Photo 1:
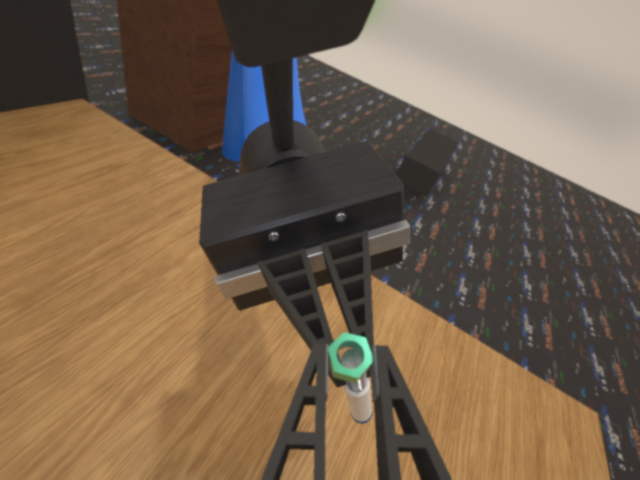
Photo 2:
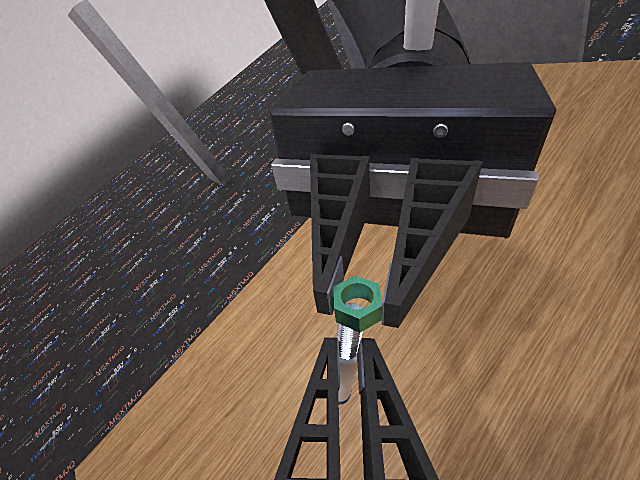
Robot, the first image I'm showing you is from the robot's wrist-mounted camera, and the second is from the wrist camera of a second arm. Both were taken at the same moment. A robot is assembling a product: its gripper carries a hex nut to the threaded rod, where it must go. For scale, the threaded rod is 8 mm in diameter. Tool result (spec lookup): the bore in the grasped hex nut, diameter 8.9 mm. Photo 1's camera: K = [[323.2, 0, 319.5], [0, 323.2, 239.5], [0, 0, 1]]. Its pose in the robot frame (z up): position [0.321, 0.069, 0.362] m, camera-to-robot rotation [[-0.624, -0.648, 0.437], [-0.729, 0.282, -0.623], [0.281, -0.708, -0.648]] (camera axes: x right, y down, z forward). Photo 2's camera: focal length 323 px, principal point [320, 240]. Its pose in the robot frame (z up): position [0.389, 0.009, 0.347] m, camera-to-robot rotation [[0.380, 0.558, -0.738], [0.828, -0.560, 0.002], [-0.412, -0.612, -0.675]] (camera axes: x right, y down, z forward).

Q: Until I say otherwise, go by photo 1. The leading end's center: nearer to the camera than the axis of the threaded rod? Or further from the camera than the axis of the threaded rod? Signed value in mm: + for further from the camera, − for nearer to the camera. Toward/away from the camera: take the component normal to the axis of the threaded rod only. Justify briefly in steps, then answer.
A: Photo 1: leading end at [348, 360], threaded rod at [352, 359]
Photo 2: leading end at [358, 310], threaded rod at [352, 314]
Let g be the gap along the axis, d the offset away from photo 1's camera, and s the offset to the right in photo 1
s ≈ -1.4 mm
In photo 1 it looks -0.1 mm out along the axis: 0.35 g + 0.94 d + 0.02 s = -0.1
In photo 2 it looks 1.3 mm out along the axis: 0.5 g - 0.87 d - 0.06 s = 1.3
Solving: g = 1.4 mm, d = -0.6 mm
Final answer: -0.6
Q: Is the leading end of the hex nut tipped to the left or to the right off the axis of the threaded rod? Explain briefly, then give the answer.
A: Leading end at [348, 360]
10 mm back along its center line: [351, 350]
If it were straight, that would be at [346, 348]
The difference has a component of 4.6 px to the right
At about 3.25 px/mm, that's 4.6 / 3.25 = 1.4 mm
Its tail end leans asin(1.4 / 10) = 8° that way, so its leading end points to the left
Final answer: left
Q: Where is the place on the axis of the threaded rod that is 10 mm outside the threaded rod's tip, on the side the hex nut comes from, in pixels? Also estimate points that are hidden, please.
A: [350, 347]
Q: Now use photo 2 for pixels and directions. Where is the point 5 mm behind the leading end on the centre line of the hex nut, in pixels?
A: [357, 299]
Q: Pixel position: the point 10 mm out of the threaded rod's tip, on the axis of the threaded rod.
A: [356, 295]
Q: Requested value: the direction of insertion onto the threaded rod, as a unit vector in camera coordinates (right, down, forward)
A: [-0.01, 0.67, 0.74]
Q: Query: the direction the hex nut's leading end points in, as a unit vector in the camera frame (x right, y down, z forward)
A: [0.11, 0.74, 0.66]
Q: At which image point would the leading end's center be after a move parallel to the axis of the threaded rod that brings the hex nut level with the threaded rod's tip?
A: [357, 312]
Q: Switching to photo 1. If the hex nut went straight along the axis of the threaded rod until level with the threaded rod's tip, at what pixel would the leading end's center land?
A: [348, 362]
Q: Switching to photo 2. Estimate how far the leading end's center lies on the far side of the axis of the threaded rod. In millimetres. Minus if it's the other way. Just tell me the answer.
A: +0.7
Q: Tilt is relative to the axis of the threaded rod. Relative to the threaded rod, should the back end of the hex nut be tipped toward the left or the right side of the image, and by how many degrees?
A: Toward the right side, 8 degrees
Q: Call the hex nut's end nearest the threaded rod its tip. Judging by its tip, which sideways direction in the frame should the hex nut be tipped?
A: Left
